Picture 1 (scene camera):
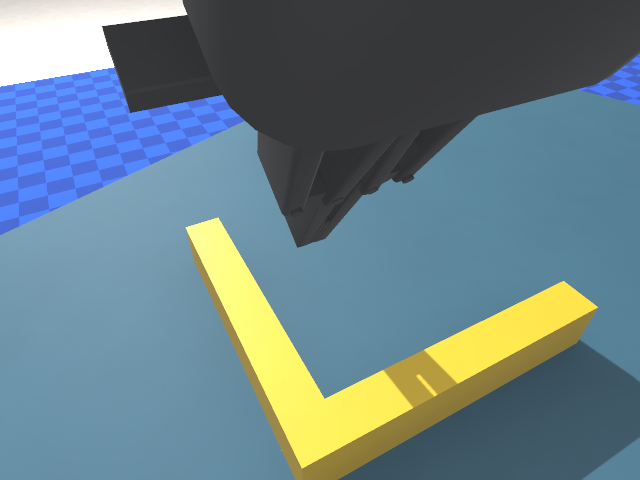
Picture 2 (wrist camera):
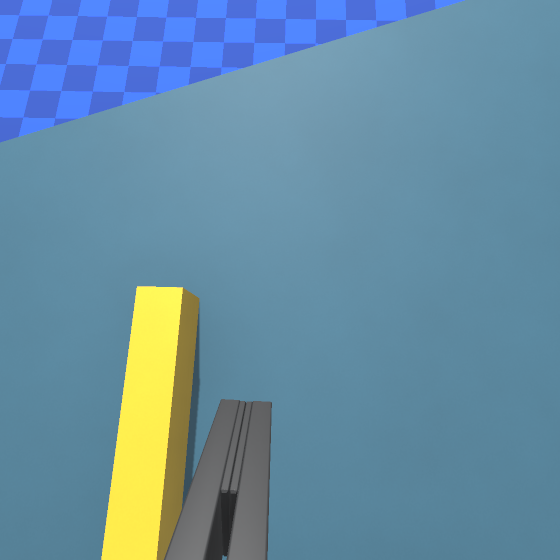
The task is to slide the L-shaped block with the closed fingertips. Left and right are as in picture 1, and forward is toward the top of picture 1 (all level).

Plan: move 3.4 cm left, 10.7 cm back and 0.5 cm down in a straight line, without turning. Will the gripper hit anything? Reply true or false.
false
